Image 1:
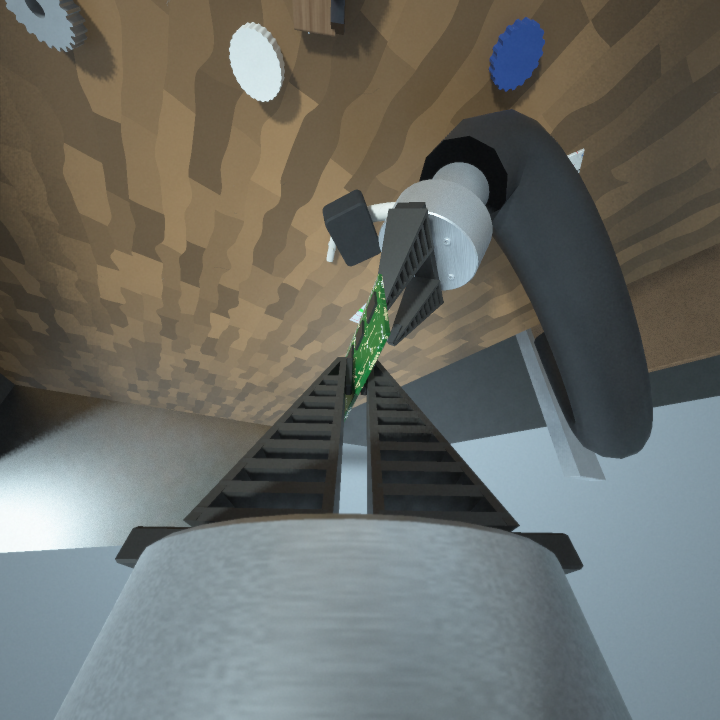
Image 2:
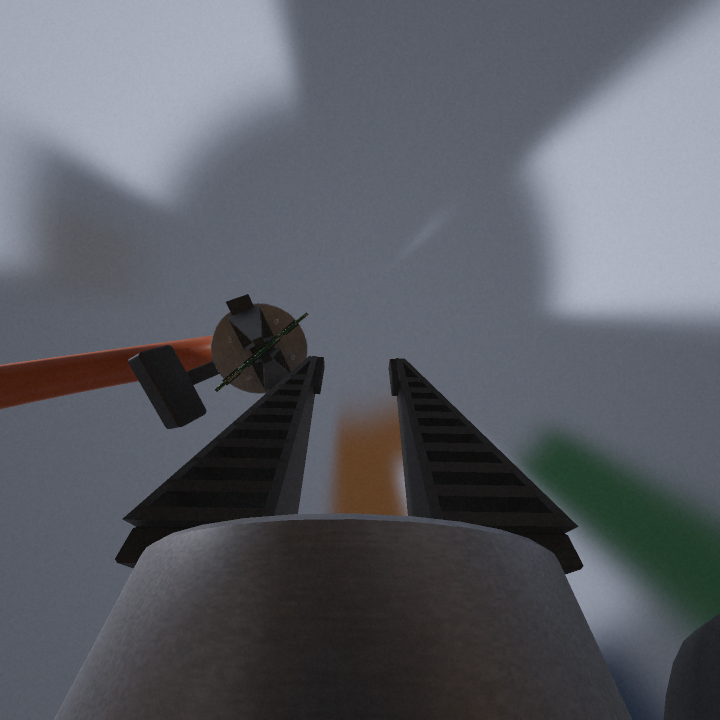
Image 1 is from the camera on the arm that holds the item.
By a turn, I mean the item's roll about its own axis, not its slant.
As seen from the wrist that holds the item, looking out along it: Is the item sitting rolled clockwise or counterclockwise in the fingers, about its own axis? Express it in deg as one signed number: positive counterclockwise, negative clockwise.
-17
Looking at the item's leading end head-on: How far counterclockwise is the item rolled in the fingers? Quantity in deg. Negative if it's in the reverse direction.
17
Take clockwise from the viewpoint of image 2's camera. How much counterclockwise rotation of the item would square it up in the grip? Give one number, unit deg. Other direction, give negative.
-17
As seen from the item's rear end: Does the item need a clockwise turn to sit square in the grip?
No
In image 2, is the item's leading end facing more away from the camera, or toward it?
Toward
